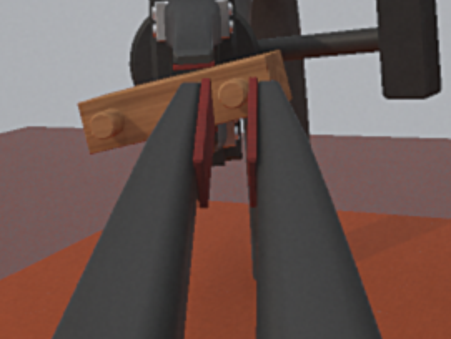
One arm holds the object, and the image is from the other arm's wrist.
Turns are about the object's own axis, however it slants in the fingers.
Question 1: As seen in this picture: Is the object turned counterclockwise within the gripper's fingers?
Yes
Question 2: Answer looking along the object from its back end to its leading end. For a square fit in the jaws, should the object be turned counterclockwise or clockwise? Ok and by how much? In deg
11.7° counterclockwise
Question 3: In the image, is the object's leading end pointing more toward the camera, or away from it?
Toward
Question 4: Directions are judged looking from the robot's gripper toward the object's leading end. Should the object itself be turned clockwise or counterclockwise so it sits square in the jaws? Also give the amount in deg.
11.7° counterclockwise
